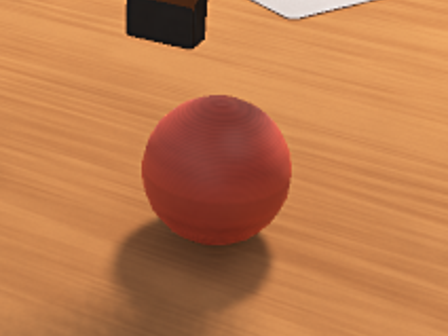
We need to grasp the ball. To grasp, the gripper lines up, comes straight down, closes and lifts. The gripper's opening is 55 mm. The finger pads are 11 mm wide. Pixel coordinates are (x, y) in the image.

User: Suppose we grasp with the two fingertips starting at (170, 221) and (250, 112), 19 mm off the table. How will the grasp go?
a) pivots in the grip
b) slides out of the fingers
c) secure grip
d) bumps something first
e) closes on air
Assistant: c
